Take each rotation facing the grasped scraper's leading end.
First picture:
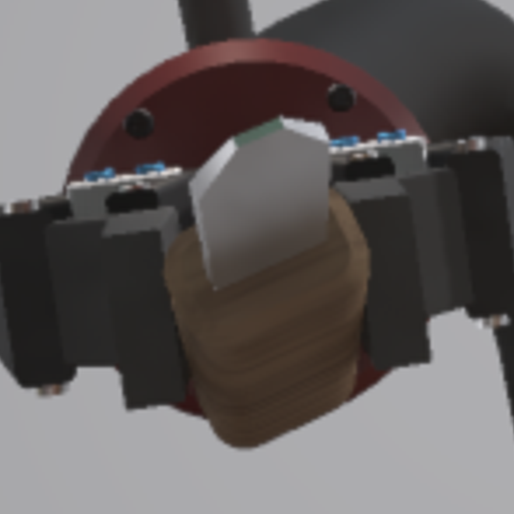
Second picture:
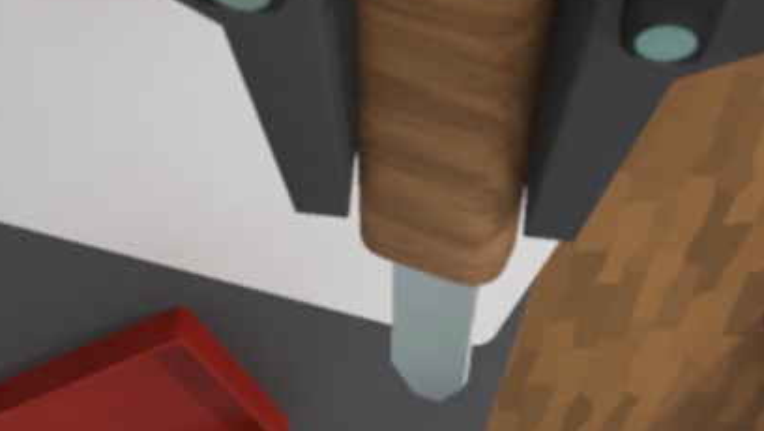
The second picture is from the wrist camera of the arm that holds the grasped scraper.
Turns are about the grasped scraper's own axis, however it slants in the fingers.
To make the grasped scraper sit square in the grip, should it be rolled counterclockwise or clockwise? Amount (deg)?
clockwise, 17 degrees
